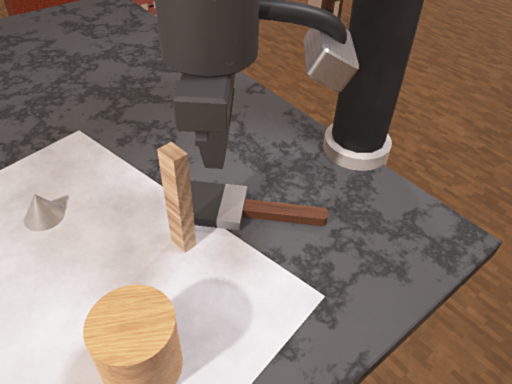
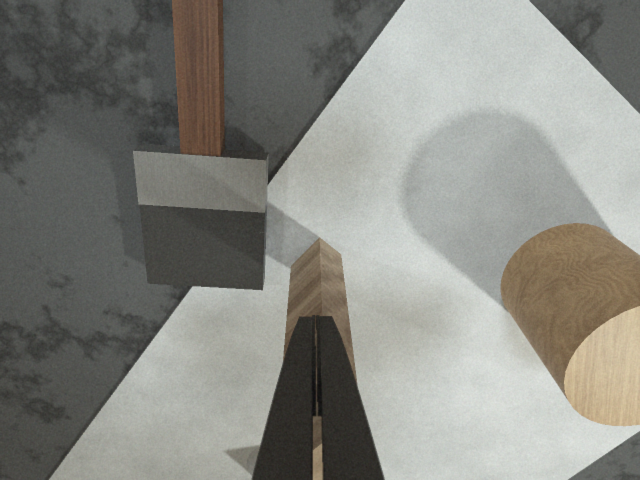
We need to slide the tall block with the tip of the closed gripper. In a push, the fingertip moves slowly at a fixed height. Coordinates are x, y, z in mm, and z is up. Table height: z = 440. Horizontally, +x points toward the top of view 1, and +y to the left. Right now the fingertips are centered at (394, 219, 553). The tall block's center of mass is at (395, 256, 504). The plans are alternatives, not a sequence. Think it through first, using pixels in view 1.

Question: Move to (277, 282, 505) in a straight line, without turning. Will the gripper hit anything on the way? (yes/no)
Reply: Path of the gripper's tip: (214, 166) to (127, 305)
Height above the table: 113 mm to 65 mm
After 120 mm, a finger hits the cylinder at (138, 284).
Answer: yes

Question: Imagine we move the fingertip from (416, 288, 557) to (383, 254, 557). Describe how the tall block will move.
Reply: Center of mass: (178, 201)
Path: (142, 144) to (173, 168)
The push is 117 mm up, and the edge of the base is 13 mm past the center of mass.
Tipping takes table friction over about 0.1, and most tables have more.
Answer: It starts to tip over.

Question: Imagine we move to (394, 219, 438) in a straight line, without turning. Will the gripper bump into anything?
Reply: Path of the gripper's tip: (214, 166) to (217, 245)
Height above the table: 113 mm to -2 mm
After 88 mm, the body of the gripper hits the tall block at (187, 153).
Answer: Yes.

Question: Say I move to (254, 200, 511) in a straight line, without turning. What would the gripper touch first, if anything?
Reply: Path of the gripper's tip: (214, 166) to (228, 329)
Height above the table: 113 mm to 71 mm
Nothing is in the way.
Answer: Nothing

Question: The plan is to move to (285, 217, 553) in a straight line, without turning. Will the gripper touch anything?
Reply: Path of the gripper's tip: (214, 166) to (206, 262)
Height above the table: 113 mm to 113 mm
Nothing is in the way.
Answer: No
